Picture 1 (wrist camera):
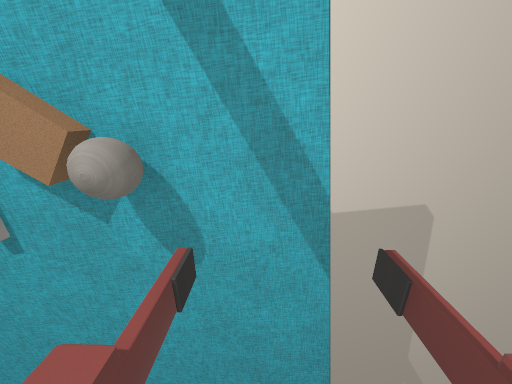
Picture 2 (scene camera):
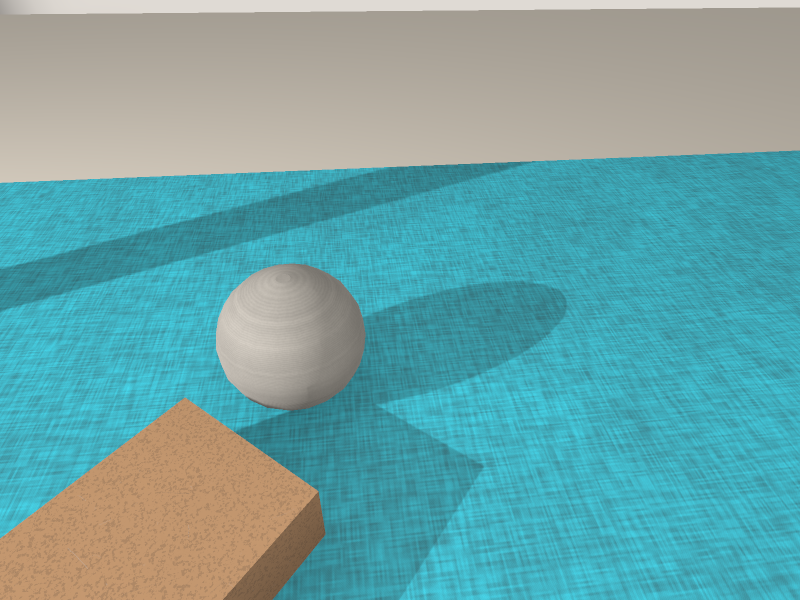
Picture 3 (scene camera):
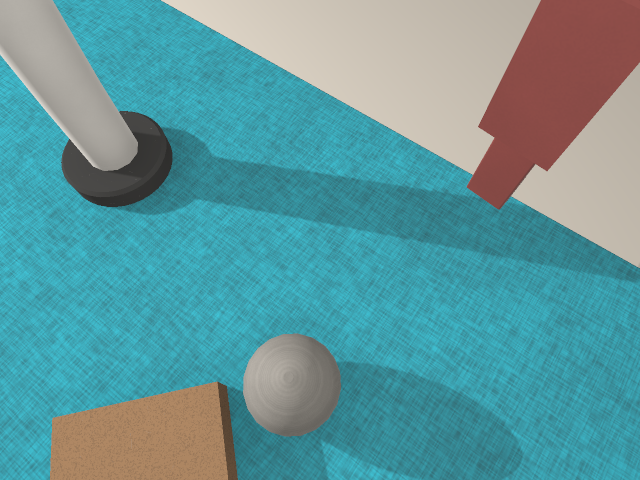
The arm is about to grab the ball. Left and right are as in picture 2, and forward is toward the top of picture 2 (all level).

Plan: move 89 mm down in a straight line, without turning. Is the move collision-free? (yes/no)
yes
